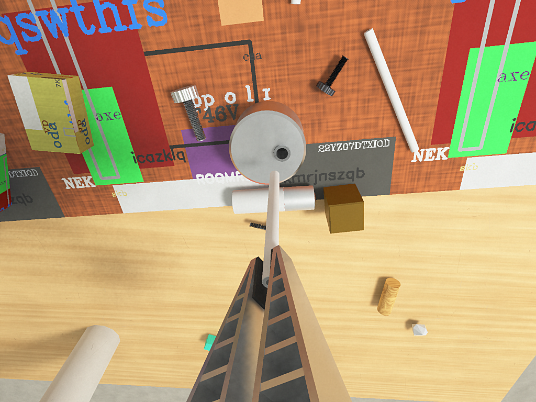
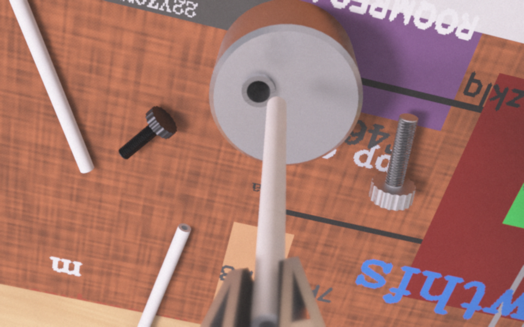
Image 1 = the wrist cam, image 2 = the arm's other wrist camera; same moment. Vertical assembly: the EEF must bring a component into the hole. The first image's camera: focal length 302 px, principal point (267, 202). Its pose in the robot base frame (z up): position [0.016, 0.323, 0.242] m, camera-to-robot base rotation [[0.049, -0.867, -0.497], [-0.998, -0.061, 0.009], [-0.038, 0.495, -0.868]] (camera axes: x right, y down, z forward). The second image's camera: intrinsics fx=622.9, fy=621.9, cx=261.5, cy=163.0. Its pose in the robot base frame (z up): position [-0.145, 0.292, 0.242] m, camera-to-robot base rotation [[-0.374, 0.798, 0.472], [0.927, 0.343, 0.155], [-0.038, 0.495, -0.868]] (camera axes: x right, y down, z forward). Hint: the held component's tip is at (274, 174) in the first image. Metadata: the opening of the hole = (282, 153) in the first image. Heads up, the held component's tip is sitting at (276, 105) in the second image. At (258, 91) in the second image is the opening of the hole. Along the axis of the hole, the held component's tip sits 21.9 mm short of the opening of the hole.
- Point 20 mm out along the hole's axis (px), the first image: (282, 164)
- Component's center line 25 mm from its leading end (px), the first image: (273, 192)
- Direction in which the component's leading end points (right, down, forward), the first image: [0.04, -0.50, 0.87]
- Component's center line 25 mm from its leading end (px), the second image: (275, 141)
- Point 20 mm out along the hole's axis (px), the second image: (255, 115)
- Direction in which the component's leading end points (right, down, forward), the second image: [0.04, -0.50, 0.87]
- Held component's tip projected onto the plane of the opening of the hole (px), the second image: (277, 79)
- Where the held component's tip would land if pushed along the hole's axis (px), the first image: (275, 162)

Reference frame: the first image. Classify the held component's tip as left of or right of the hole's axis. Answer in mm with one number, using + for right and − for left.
-4.9

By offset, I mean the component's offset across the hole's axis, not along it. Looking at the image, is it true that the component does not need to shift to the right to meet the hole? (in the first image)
No

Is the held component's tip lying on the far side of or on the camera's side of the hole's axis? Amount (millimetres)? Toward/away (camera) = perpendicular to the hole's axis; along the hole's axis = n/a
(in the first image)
6.7 mm to the far side

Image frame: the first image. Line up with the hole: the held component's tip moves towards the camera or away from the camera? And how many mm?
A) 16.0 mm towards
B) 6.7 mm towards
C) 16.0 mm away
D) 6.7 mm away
B

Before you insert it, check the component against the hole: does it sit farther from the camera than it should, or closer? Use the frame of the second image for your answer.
Closer
